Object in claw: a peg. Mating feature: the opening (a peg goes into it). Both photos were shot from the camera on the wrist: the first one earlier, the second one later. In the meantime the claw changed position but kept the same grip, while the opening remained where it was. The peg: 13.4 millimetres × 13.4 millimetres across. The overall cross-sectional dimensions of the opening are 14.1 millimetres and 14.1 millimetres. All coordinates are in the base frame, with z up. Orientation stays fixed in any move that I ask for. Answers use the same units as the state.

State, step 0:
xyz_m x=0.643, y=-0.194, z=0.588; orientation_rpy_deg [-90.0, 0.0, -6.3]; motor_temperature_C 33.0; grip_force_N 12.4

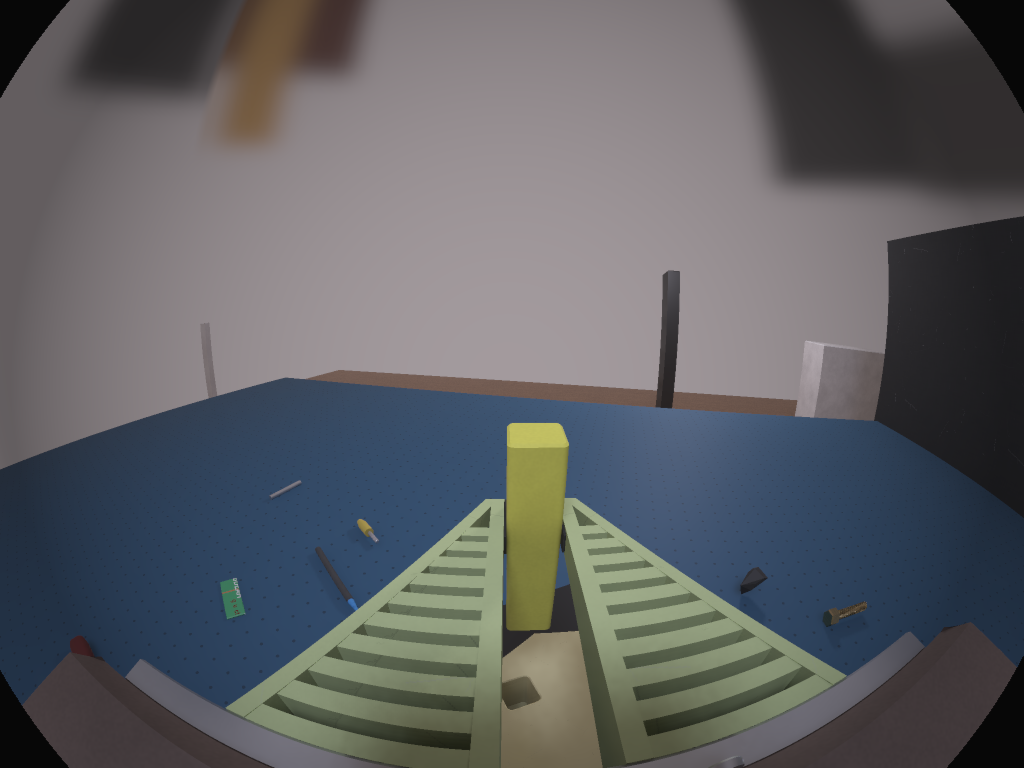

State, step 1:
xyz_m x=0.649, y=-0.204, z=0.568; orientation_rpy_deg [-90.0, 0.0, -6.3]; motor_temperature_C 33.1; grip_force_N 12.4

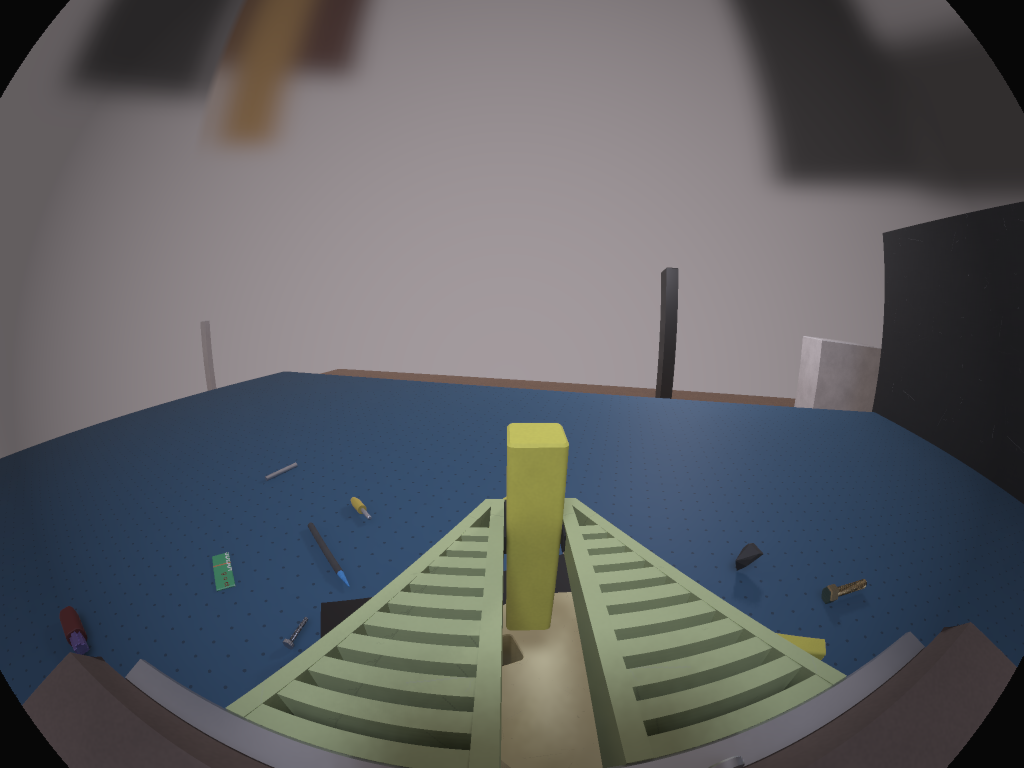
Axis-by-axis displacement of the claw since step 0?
x=0.006, y=-0.010, z=-0.020

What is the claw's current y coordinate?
-0.204 m
